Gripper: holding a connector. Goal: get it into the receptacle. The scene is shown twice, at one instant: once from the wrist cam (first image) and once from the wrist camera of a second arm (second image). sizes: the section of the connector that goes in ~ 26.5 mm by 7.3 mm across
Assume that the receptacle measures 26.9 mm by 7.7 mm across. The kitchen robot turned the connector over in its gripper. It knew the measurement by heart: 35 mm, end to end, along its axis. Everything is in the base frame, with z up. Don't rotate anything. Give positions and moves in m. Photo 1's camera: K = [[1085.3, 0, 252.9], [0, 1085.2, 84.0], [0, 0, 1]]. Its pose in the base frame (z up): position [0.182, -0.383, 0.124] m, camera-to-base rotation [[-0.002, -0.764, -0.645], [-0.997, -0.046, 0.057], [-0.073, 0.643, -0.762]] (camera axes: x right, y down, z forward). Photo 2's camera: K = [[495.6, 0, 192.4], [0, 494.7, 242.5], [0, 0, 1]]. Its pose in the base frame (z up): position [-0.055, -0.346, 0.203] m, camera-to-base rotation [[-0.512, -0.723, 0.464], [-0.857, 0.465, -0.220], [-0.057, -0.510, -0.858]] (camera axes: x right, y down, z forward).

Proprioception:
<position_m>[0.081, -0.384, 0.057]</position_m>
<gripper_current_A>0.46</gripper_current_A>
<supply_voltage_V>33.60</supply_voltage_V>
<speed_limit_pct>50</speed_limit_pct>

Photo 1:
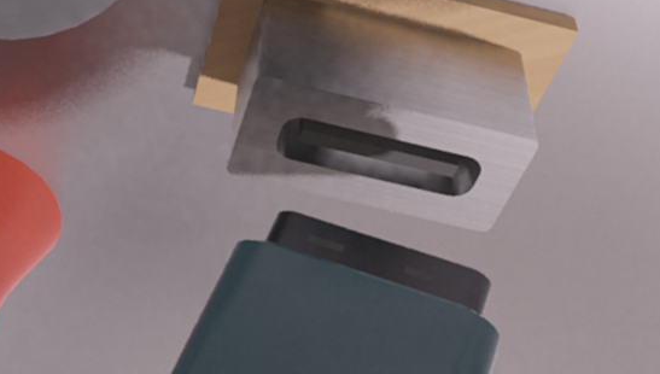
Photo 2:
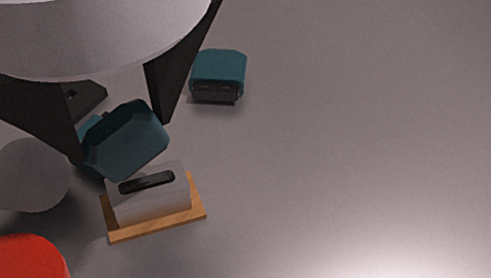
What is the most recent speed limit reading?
50%

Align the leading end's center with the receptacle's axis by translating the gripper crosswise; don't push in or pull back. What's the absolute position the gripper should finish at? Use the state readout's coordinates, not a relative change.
[0.081, -0.384, 0.057]
